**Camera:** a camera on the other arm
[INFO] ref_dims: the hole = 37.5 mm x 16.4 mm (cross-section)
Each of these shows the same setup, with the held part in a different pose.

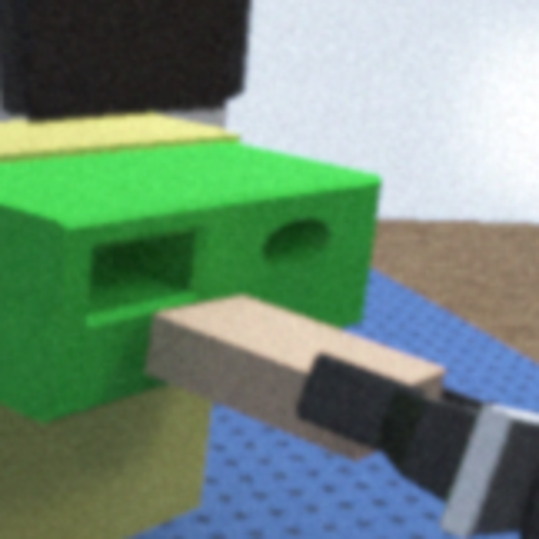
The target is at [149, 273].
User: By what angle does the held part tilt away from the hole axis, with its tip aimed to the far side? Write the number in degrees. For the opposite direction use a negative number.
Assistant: -2
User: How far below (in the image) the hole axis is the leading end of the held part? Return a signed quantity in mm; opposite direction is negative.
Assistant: 10.3
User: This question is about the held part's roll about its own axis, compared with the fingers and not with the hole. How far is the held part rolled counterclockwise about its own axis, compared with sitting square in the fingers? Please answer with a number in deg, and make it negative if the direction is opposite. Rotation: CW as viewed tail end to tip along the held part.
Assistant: 16
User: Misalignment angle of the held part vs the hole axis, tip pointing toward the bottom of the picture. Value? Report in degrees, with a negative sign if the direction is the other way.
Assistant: -1

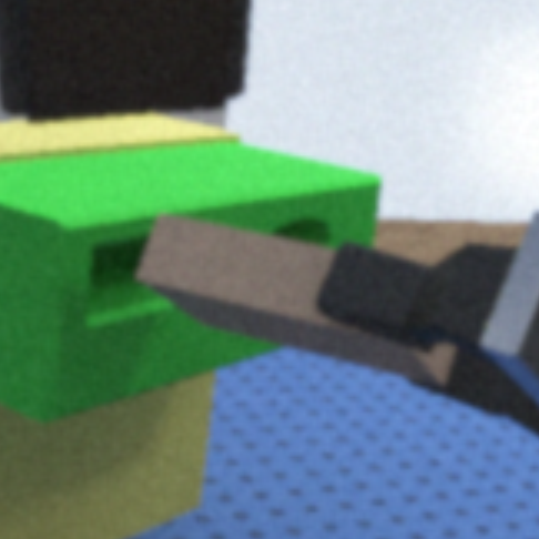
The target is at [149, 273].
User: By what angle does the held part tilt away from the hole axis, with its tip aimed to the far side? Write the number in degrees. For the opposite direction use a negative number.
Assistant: -9
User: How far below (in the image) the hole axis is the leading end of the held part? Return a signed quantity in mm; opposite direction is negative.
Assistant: -2.7
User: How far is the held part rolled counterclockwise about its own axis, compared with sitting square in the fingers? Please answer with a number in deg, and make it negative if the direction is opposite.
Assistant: 2
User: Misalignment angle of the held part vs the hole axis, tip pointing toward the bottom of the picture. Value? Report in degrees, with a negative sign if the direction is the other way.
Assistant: 4

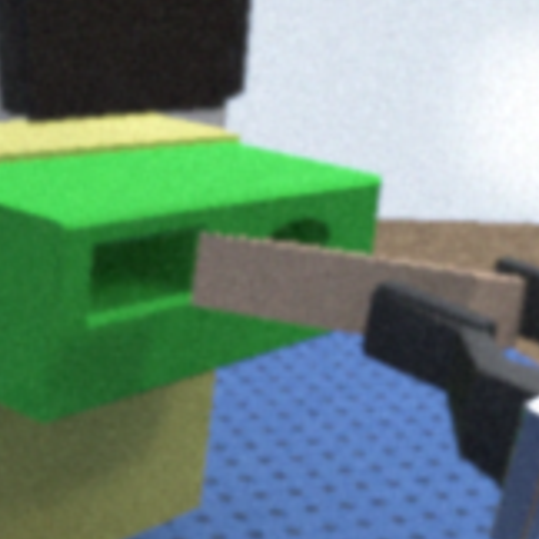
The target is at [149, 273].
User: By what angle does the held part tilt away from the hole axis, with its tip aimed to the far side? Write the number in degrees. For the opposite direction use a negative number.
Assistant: -5
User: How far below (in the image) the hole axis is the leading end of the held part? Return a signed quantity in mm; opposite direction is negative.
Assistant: -6.6
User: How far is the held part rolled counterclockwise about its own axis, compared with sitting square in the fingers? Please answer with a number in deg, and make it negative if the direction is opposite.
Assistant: -10
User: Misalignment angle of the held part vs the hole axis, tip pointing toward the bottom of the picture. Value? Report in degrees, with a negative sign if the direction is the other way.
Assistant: 7

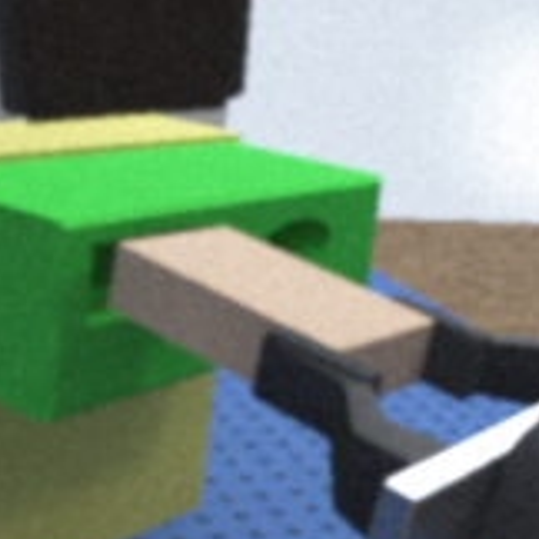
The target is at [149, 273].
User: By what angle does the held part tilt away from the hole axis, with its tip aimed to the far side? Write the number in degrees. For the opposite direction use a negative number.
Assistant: 0
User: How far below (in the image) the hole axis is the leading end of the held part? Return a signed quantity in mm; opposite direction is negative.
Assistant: -3.4
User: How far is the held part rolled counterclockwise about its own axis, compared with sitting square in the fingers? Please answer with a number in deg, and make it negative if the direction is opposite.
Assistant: 0
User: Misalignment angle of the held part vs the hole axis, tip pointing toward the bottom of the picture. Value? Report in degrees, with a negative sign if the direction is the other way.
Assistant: -7

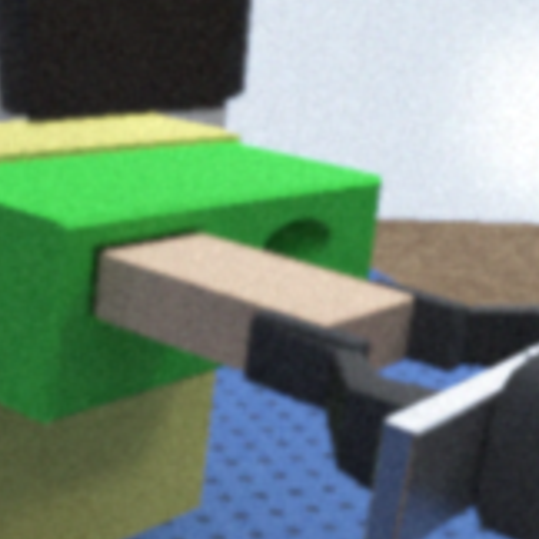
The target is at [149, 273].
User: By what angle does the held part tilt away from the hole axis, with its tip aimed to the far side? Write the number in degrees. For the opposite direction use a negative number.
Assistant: 0
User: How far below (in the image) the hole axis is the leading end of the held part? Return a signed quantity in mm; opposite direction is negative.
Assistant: 0.0
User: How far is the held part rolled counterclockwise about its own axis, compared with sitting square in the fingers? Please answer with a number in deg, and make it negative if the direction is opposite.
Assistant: 0
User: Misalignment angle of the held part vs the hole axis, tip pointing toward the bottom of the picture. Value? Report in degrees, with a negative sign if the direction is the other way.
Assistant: 0
